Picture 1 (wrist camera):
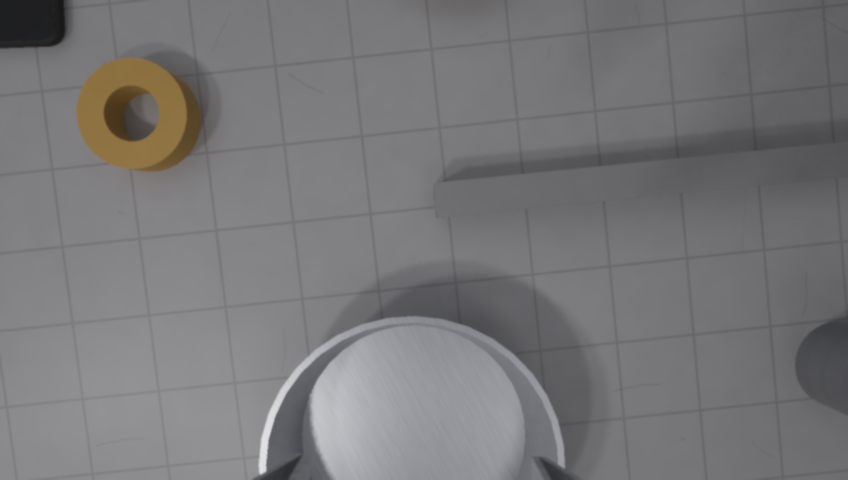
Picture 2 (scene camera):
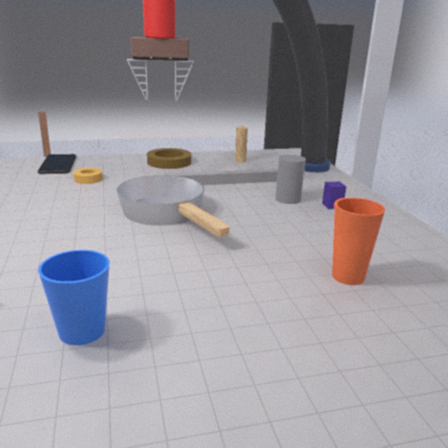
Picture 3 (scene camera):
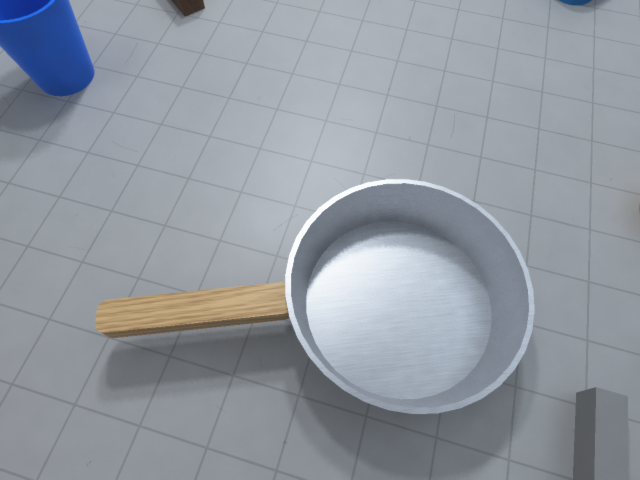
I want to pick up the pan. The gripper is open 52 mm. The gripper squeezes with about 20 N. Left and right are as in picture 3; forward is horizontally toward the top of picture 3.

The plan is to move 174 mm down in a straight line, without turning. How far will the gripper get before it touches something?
About 153 mm
